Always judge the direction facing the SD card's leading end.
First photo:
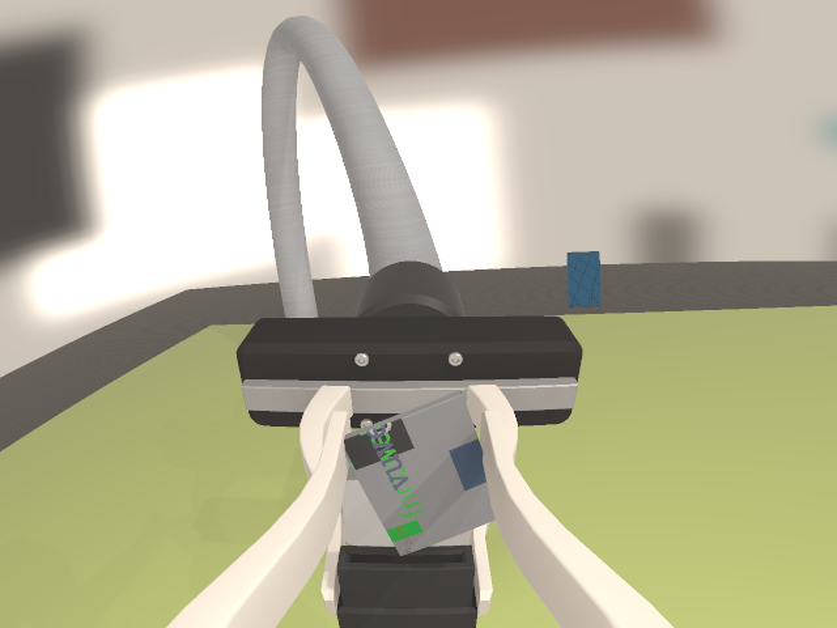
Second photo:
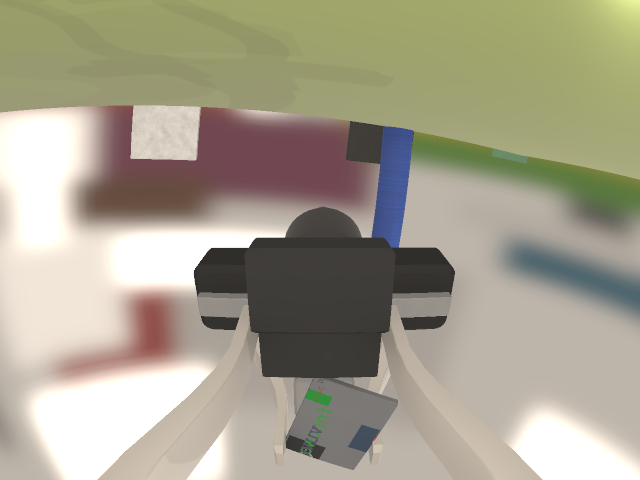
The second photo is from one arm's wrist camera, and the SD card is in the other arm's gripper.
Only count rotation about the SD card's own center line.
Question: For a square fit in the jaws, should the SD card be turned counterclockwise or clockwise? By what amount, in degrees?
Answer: Counterclockwise, 9 degrees
